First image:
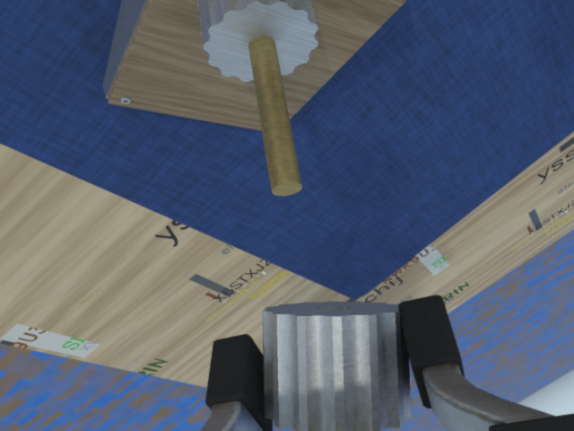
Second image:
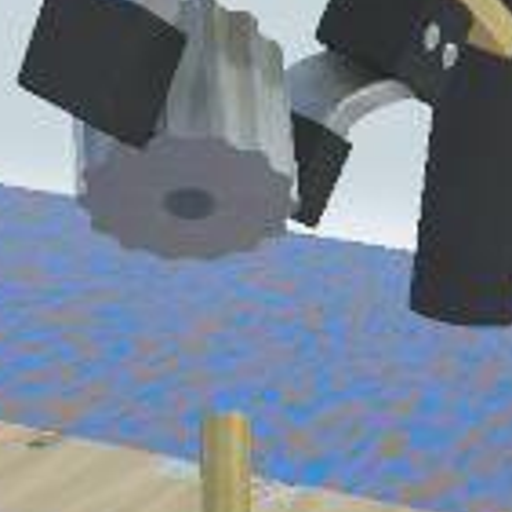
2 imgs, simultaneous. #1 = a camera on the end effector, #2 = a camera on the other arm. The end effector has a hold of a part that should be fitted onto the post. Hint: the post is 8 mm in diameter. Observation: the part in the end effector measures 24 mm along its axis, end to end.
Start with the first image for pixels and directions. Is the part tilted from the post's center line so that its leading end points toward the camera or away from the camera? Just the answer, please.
Toward

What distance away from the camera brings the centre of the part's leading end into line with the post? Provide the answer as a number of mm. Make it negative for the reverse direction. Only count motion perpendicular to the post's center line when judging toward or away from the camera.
-1

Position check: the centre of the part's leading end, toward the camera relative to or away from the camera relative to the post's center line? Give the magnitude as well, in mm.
Away, 1 mm
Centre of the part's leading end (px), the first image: (333, 307)
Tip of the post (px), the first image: (287, 189)
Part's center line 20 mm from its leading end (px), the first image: (336, 394)
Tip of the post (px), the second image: (225, 413)
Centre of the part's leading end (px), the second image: (190, 204)
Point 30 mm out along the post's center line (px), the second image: (224, 223)
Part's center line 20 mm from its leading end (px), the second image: (183, 93)
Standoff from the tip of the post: 32 mm
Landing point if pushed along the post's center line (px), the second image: (192, 411)
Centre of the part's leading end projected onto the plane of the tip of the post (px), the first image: (310, 186)

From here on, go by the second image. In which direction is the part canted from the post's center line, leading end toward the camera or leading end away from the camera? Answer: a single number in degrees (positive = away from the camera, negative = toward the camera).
-17

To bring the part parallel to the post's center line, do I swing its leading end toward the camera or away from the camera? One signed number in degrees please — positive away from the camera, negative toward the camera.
17
